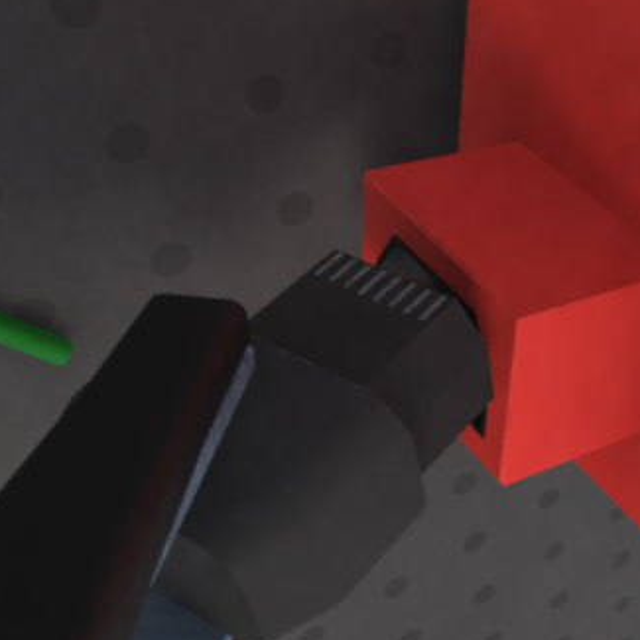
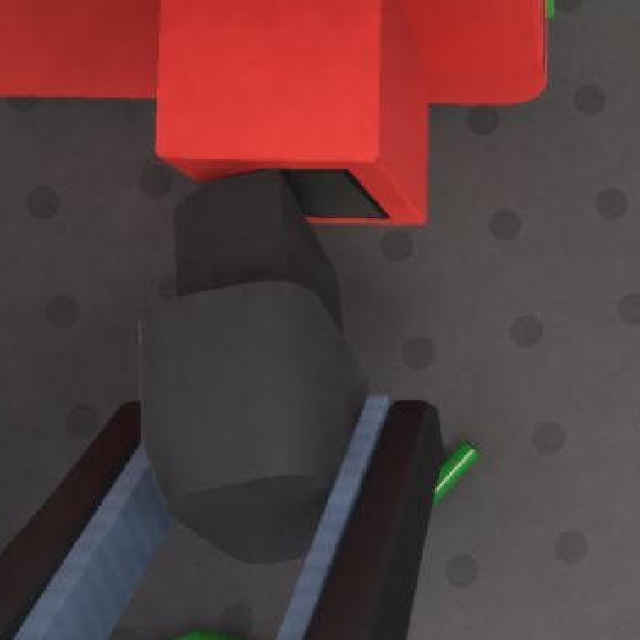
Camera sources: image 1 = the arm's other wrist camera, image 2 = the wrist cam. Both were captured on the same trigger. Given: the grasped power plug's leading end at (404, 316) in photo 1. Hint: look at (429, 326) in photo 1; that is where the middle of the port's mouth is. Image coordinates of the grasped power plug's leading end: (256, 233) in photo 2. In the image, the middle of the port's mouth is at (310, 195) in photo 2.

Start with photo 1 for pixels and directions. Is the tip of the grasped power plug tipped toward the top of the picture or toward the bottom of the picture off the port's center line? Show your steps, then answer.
Tip at (404, 316)
20 mm back along its center line: (254, 455)
If it were straight, that would be at (194, 375)
The difference has a component of 92.5 px toward the bottom of the picture
At about 11.9 px/mm, that's 92.5 / 11.9 = 7.8 mm
Its rear end leans asin(7.8 / 20) = 23° that way, so its tip points toward the top of the picture
Final answer: Up
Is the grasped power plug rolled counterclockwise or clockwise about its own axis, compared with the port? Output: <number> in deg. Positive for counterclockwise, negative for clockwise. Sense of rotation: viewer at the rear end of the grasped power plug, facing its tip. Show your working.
Across its tip, its midline runs from (323, 282) to (490, 353)
Matched to the port, that would run from (323, 280) to (490, 355)
So it's rolled about 1° counterclockwise
Final answer: 1
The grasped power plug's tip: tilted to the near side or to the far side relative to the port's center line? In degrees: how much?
Far side, 10°
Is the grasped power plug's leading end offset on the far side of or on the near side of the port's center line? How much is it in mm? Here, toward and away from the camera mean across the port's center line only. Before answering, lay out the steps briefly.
Photo 1: tip at (404, 316), port at (429, 326)
Photo 2: tip at (256, 233), port at (310, 195)
Let g be the gap along the axis, d the offset away from photo 1's camera, and s the offset downward in photo 1
s ≈ -1.6 mm
In photo 1 it looks 2.0 mm out along the axis: 0.9 g + 0.44 d = 2.0
In photo 2 it looks -5.2 mm across the axis (right is positive): 0.82 d + 0.58 s = -5.2
Solving: g = 4.8 mm, d = -5.2 mm
Final answer: Near side, 5.2 mm
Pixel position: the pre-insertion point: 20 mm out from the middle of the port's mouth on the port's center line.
(236, 382)
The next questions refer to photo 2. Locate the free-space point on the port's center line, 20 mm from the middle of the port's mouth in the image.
(305, 382)
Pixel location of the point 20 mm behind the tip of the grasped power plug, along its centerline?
(269, 407)
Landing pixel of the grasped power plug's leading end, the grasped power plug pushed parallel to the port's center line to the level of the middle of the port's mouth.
(257, 188)
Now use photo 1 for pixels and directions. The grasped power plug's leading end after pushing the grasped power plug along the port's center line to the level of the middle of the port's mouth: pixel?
(448, 304)
